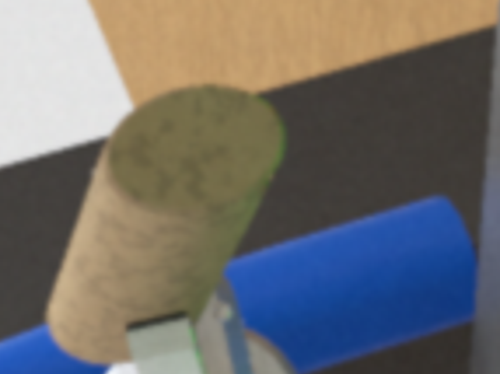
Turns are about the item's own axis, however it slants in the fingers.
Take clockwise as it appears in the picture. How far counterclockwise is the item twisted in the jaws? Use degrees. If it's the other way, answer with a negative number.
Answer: 10
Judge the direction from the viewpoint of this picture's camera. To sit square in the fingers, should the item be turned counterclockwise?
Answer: No
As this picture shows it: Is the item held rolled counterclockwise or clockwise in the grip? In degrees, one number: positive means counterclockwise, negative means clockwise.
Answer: 10
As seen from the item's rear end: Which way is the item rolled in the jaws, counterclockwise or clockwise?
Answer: Clockwise
